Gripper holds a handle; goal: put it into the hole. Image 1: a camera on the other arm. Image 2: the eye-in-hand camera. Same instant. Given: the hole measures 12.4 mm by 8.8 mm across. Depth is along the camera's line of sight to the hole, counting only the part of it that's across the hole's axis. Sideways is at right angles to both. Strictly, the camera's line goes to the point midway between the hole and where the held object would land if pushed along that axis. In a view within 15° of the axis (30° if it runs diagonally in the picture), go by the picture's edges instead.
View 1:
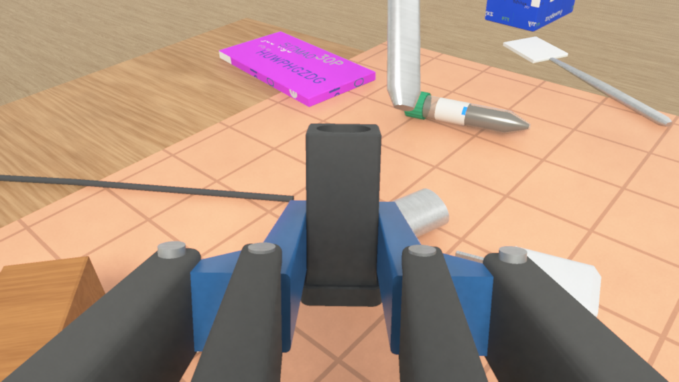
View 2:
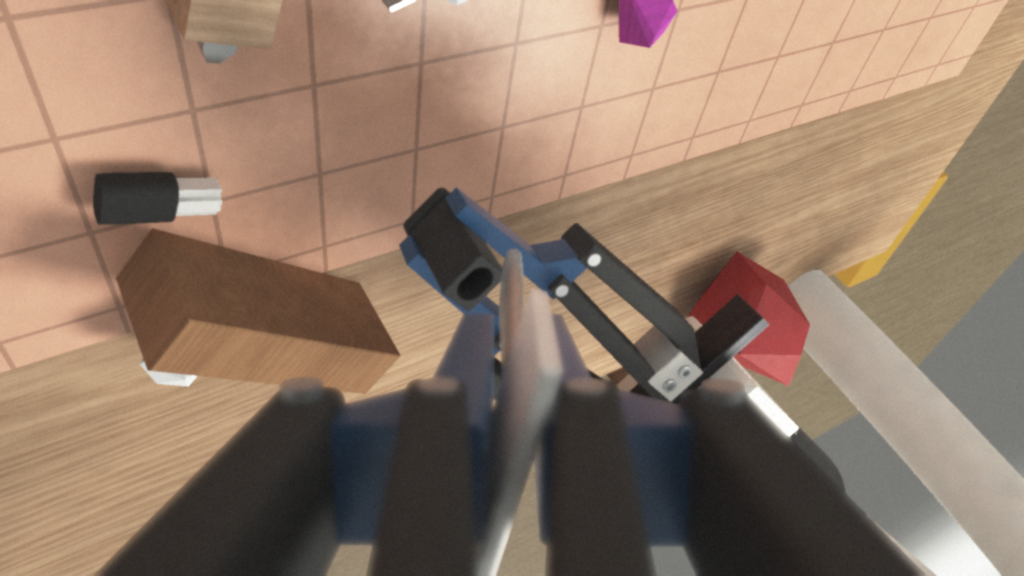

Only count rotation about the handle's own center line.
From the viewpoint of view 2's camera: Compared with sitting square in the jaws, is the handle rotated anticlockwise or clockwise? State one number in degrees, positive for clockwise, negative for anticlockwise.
17

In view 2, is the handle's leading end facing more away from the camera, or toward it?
away

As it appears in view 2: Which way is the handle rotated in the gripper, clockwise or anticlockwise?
clockwise
